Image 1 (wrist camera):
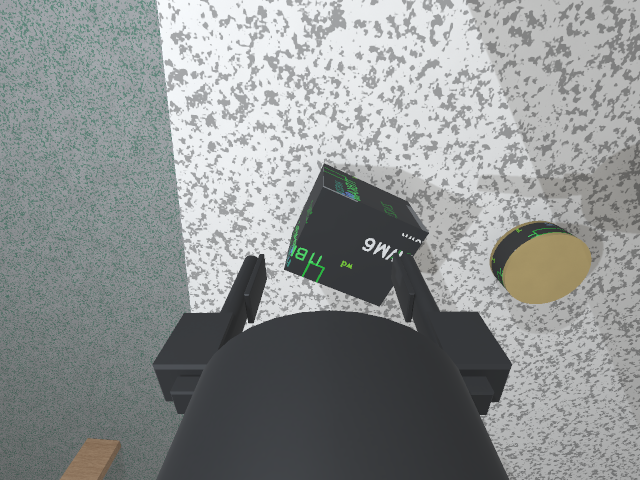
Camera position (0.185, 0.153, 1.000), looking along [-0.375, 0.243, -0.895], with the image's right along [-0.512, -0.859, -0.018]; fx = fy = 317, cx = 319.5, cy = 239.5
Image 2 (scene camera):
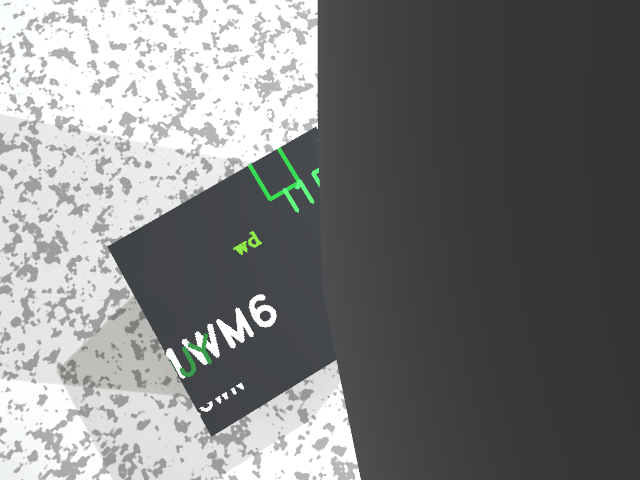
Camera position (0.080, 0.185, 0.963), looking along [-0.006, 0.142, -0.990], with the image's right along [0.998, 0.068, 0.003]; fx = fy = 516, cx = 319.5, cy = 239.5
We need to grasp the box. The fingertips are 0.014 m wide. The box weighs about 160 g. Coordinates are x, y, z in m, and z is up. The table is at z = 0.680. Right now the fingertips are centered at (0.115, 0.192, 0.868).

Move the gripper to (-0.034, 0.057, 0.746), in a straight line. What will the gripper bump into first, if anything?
Nothing

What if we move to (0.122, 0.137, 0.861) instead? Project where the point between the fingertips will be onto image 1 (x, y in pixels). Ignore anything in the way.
(425, 195)

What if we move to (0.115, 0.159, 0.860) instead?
(387, 227)

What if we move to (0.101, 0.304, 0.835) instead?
(196, 326)

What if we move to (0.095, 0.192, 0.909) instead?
(354, 356)

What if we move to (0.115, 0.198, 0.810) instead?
(319, 223)

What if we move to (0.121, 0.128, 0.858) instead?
(443, 183)

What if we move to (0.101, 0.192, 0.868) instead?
(342, 287)

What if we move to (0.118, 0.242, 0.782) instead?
(269, 232)
